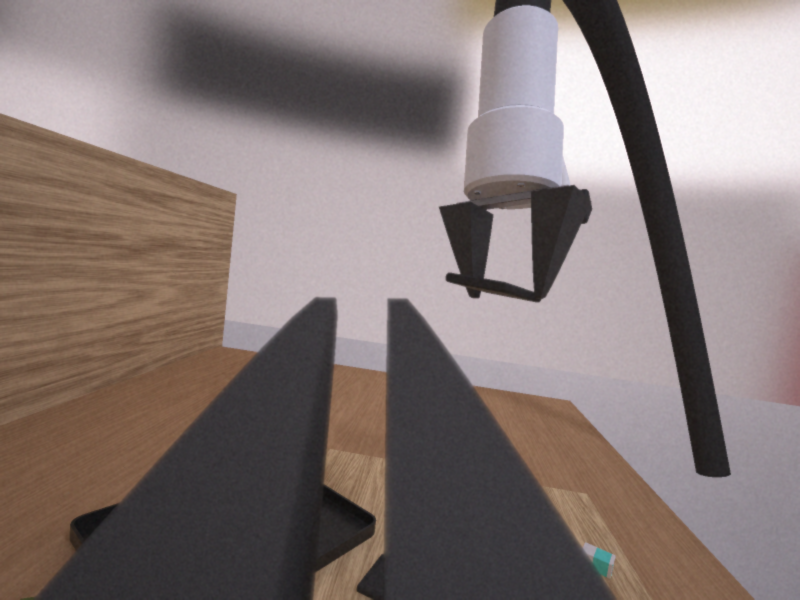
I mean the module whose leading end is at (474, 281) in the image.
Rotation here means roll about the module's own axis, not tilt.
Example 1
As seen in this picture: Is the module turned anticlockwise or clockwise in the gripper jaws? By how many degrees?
clockwise, 10°
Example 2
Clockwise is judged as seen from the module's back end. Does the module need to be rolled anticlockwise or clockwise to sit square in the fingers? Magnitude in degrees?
clockwise, 10°
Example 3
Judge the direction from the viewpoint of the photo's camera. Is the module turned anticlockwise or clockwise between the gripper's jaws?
clockwise
